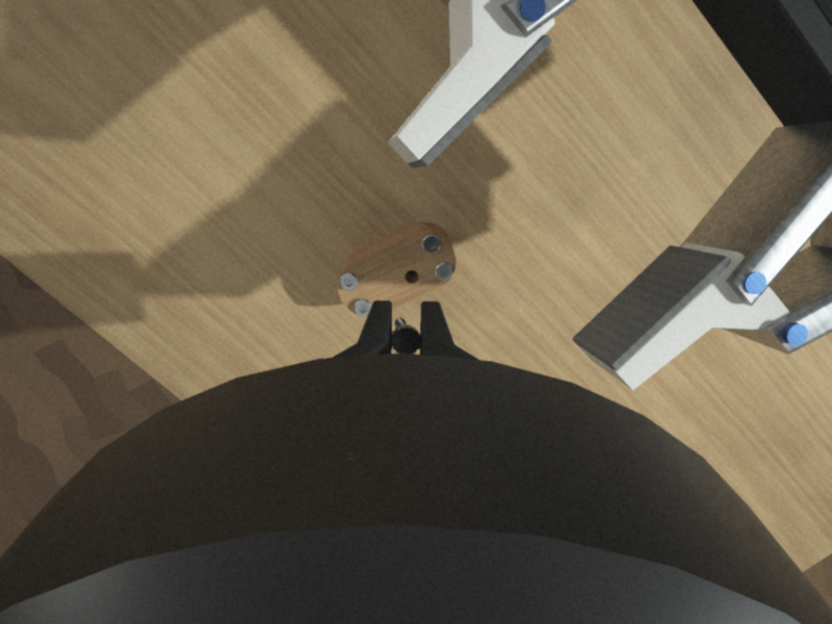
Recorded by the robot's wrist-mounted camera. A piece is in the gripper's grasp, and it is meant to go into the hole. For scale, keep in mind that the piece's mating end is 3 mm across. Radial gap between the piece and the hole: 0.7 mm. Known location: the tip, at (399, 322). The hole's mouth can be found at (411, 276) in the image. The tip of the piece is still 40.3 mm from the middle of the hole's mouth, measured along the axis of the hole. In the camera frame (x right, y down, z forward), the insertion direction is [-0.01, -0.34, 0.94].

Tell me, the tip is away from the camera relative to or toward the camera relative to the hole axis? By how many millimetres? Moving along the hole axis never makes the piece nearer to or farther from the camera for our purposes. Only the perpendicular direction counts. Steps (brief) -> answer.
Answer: Tip at (399, 322), hole at (411, 276)
Gap along the axis ≈ 40.3 mm
Pushed straight in, it lands at (401, 277)
Its miss has a component of 1.2 px away from the camera
Scale that way ≈ 2.96 px/mm
Offset = 1.2 / 2.96 = 0.4 mm
=> away, 0.4 mm

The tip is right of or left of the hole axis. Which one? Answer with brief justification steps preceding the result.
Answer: Tip at (399, 322), hole at (411, 276)
Gap along the axis ≈ 40.3 mm
Pushed straight in, it lands at (401, 277)
Its miss has a component of 9.9 px left
Scale that way ≈ 3.09 px/mm
Offset = 9.9 / 3.09 = 3.2 mm
=> left

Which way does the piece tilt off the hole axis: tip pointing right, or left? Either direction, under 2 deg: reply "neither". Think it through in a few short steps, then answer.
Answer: Tip at (399, 322)
10 mm back along its center line: (403, 333)
If it were straight, that would be at (399, 337)
The difference has a component of 4.4 px right
At about 4.05 px/mm, that's 4.4 / 4.05 = 1.1 mm
Its rear end leans asin(1.1 / 10) = 6° that way, so its tip points left
=> left

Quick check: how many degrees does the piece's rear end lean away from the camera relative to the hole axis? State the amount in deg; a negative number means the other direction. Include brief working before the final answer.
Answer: Tip at (399, 322)
10 mm back along its center line: (403, 333)
If it were straight, that would be at (399, 337)
The difference has a component of 3.5 px toward the camera
At about 3.75 px/mm, that's 3.5 / 3.75 = 0.9 mm
Its rear end leans asin(0.9 / 10) = 5° that way, so its tip points away from the camera
=> -5

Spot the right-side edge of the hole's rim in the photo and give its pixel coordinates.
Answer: (418, 277)

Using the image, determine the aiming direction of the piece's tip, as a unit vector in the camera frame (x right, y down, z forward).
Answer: [-0.12, -0.26, 0.96]
